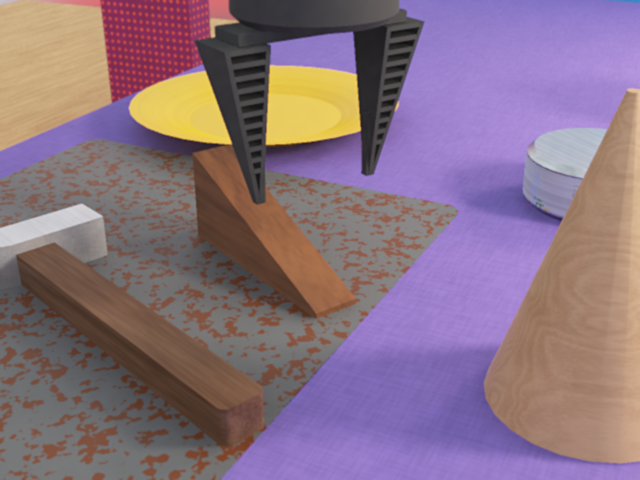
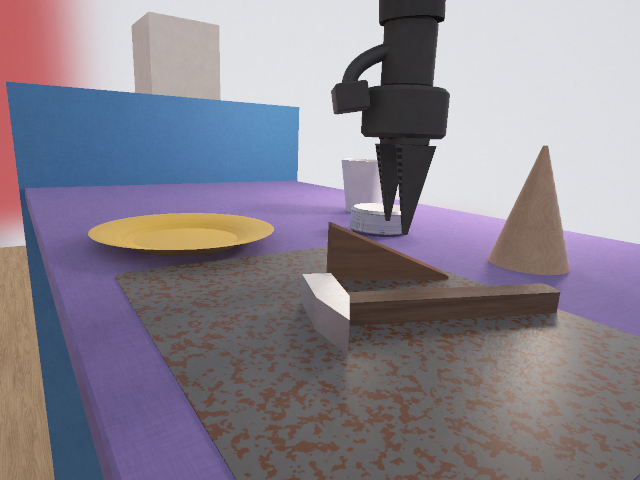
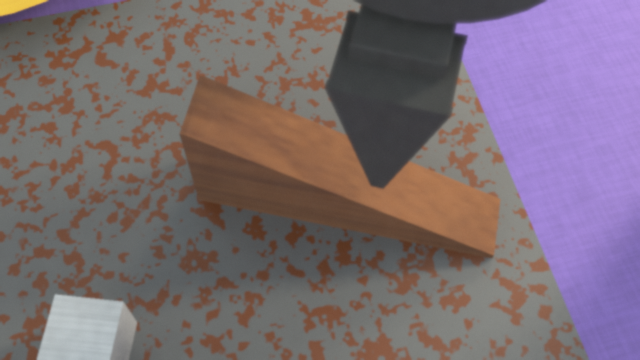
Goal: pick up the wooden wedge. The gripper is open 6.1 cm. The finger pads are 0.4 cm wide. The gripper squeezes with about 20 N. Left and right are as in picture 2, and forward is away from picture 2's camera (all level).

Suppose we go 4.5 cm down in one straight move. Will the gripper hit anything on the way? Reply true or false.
true
